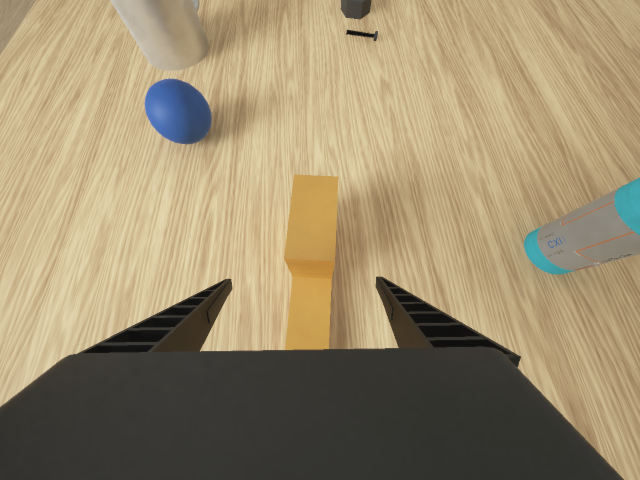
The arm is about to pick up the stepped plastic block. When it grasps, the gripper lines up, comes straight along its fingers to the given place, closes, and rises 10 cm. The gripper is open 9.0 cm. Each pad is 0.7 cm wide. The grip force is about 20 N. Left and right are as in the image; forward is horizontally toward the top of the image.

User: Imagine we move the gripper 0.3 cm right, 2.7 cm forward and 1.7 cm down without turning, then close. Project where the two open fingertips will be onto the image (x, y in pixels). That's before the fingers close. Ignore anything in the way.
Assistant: [249, 251] and [372, 249]

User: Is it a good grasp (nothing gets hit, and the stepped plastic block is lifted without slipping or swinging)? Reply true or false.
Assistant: true

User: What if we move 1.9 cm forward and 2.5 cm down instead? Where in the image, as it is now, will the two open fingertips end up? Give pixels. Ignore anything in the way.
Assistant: [246, 266] and [366, 264]

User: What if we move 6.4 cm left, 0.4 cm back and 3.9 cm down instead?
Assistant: [166, 298] and [283, 297]

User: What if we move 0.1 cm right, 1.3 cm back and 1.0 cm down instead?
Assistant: [236, 306] and [376, 304]
